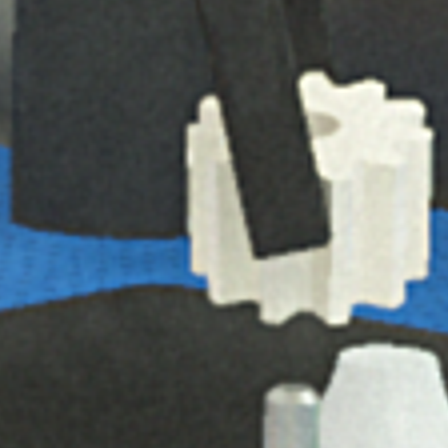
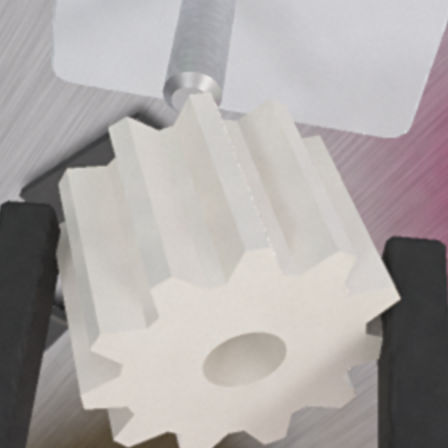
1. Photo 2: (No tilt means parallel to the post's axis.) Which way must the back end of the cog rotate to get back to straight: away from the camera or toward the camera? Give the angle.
Away from the camera, 3.2°
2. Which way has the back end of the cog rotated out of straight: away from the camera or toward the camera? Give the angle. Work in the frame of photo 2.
Toward the camera, 3.2°
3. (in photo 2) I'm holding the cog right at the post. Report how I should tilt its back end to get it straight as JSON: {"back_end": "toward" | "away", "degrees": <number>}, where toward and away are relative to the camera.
{"back_end": "away", "degrees": 3.2}
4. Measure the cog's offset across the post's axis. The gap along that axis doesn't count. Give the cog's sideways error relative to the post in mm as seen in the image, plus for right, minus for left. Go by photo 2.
+2 mm
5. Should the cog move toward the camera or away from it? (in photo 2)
away
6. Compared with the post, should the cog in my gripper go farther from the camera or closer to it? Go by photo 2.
It should go farther from the camera.
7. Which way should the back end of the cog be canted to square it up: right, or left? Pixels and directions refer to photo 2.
It should be canted left.
